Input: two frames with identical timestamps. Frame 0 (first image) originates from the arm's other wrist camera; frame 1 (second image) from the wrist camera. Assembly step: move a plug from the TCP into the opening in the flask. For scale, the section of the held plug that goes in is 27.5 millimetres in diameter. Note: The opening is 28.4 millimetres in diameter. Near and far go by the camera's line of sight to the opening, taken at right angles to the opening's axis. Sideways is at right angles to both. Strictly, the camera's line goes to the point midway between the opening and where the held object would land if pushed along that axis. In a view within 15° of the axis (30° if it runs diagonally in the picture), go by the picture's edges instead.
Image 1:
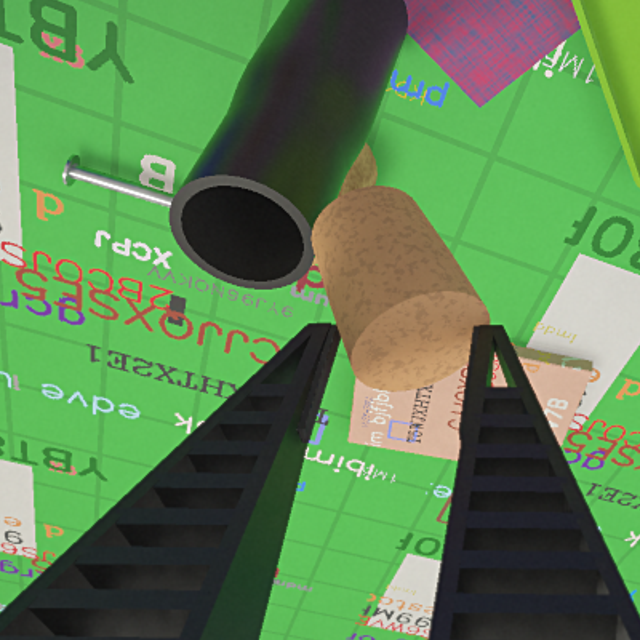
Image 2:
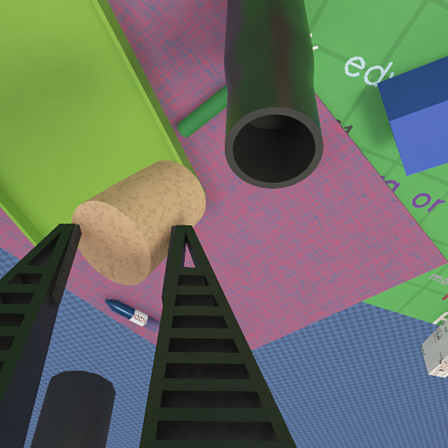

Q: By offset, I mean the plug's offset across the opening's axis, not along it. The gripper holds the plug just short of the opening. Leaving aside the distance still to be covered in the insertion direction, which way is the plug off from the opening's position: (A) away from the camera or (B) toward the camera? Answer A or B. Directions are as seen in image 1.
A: B
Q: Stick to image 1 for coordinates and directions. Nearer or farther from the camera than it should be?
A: nearer
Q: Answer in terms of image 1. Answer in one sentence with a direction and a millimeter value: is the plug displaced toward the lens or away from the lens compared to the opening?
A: It is displaced 26 mm toward the lens.
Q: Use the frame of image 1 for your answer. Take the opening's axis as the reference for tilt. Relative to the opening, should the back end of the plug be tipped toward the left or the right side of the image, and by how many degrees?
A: Toward the left side, 28.4 degrees
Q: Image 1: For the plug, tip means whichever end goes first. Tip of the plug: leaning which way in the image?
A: Left
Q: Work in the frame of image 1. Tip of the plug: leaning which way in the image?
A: Left
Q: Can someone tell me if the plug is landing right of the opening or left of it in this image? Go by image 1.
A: It's landing right of it.
